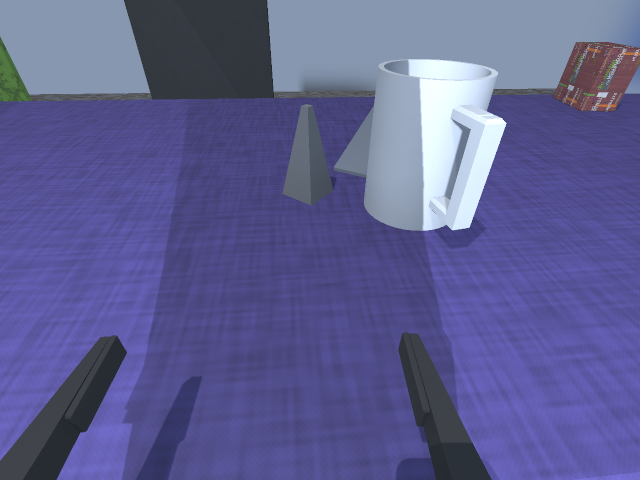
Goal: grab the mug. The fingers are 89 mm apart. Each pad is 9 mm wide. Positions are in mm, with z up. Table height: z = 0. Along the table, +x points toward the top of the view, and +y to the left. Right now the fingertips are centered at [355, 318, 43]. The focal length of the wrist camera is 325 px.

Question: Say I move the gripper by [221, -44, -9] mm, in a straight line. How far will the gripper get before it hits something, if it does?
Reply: About 127 mm

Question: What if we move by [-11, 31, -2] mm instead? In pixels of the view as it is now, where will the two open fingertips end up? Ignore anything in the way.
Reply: [1, 376] and [302, 372]

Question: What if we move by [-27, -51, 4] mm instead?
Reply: [272, 428] and [624, 422]

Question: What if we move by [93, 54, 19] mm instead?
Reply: [91, 163] and [265, 163]

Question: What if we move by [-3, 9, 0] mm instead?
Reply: [88, 351] and [372, 348]
